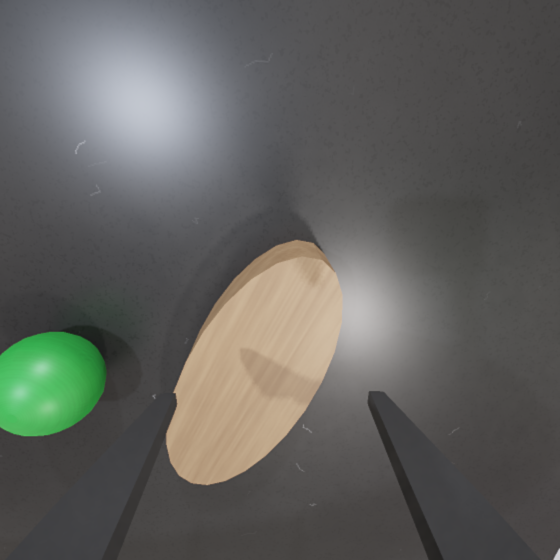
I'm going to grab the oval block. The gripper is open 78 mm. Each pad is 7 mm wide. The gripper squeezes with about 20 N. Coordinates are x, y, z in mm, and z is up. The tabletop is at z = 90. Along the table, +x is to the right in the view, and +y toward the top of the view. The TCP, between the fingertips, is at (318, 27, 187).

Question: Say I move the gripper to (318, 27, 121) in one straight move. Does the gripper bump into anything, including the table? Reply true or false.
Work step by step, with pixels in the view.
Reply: Path of the gripper's tip: (273, 397) to (273, 321)
Height above the table: 97 mm to 31 mm
After 58 mm, a finger hits the oval block at (205, 333).
Answer: true
